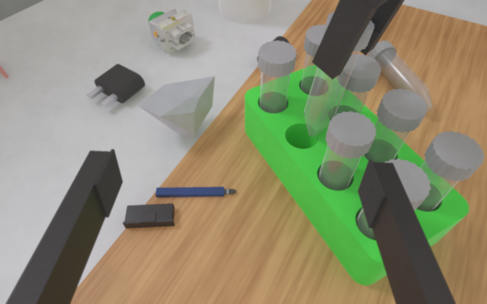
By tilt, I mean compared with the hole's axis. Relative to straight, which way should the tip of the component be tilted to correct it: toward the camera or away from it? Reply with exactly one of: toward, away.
away
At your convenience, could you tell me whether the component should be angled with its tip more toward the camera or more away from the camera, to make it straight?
Away
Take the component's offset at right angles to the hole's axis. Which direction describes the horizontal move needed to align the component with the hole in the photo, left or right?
Left
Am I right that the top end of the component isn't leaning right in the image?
No
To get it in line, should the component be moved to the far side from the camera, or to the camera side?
To the camera side, 3.0 mm.
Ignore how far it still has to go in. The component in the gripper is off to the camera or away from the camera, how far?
Away from the camera, 3.0 mm.
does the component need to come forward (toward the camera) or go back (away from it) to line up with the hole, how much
forward, 3.0 mm
